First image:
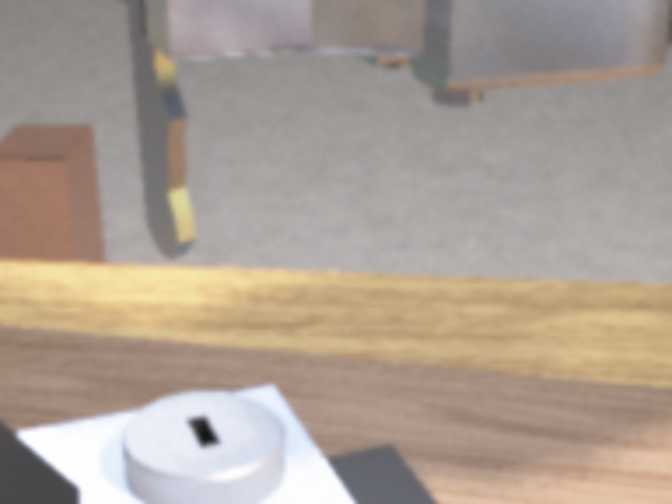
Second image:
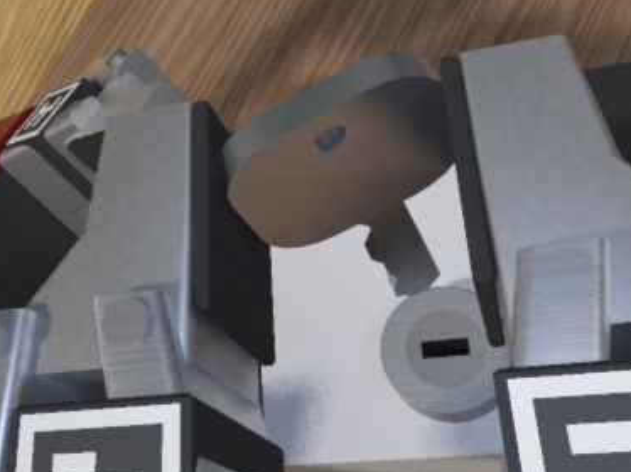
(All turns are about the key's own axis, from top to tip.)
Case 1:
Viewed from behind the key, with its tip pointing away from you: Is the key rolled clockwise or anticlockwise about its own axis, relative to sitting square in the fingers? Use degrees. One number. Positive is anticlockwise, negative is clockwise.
+20
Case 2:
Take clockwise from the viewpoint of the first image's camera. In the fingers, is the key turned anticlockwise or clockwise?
Anticlockwise
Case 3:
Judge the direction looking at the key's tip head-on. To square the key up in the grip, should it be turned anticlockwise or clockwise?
Anticlockwise
